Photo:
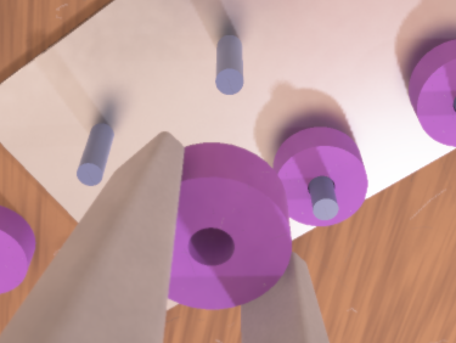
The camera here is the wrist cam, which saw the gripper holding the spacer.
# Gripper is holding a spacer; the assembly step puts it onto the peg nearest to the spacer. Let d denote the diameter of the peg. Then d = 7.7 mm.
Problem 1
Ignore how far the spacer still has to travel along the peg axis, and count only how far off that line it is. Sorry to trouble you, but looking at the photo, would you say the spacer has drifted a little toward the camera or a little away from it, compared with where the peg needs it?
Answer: toward
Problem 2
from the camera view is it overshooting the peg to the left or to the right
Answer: to the left
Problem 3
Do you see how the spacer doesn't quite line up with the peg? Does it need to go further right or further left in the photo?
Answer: It needs to go further right.
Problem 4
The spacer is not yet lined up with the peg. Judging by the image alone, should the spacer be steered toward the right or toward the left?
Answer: Toward the right
